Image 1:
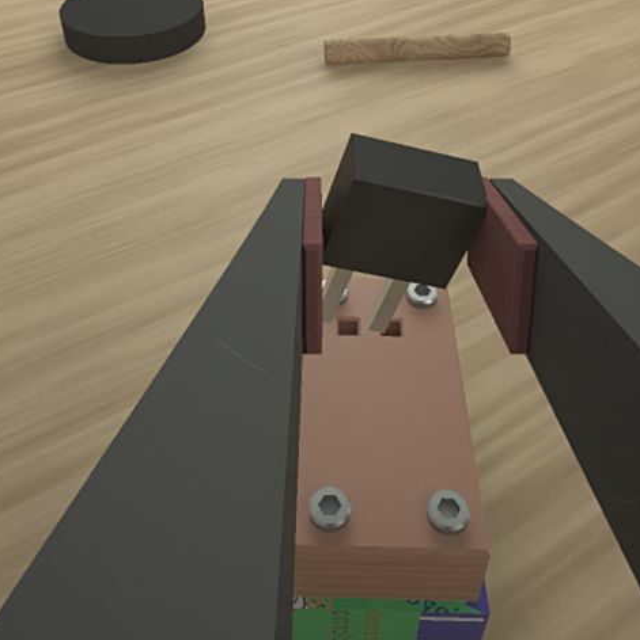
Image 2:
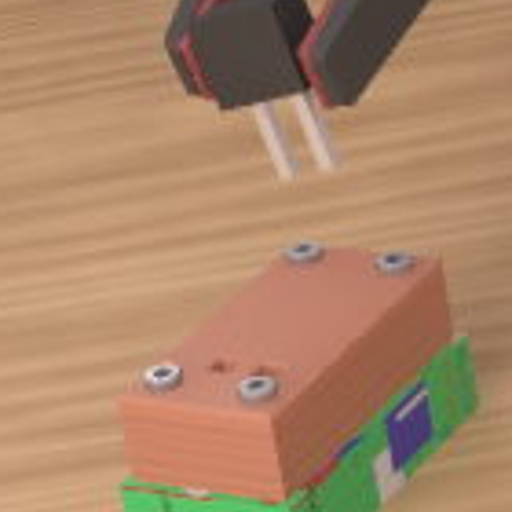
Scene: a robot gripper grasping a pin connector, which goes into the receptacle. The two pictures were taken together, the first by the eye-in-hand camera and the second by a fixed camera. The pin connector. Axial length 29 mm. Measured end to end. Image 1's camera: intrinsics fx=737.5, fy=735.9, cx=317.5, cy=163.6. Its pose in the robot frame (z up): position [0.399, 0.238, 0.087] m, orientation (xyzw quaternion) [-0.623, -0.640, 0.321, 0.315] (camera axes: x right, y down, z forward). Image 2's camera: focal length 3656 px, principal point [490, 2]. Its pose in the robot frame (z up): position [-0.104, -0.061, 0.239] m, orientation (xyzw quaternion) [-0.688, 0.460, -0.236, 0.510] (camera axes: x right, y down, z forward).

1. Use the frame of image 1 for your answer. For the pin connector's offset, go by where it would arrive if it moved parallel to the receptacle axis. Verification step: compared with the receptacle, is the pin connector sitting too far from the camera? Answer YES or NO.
NO
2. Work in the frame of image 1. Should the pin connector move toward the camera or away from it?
away
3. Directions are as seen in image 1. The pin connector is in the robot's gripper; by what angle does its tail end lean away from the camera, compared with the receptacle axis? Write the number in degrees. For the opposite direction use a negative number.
0
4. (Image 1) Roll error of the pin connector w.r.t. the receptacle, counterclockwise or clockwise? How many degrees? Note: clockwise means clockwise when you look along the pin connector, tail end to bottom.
Counterclockwise, 1 deg
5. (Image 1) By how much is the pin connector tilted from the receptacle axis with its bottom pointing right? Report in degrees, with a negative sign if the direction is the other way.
-16
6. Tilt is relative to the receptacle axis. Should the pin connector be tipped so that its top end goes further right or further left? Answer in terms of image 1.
left
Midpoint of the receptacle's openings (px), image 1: [369, 326]
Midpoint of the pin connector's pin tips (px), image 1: [349, 320]
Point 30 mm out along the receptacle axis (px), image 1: [377, 202]
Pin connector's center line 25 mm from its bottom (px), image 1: [408, 192]
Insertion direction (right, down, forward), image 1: [0.00, 0.80, 0.60]
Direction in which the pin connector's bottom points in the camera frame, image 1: [-0.27, 0.76, 0.59]
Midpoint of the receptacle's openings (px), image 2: [245, 367]
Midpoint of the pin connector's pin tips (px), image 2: [311, 171]
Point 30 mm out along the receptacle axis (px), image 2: [212, 194]
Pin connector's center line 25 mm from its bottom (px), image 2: [250, 27]
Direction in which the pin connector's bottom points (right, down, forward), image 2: [0.37, 0.91, 0.21]
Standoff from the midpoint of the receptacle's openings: 24.6 mm
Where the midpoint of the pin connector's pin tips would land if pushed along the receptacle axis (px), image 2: [336, 310]
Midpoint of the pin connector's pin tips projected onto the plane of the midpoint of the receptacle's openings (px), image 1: [345, 421]
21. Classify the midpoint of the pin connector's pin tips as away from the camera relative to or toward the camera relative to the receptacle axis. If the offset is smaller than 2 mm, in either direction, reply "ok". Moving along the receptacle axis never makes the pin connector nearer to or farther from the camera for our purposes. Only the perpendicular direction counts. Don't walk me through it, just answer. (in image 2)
Away
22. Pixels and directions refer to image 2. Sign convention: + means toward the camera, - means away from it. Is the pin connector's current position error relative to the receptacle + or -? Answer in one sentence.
The error is -.
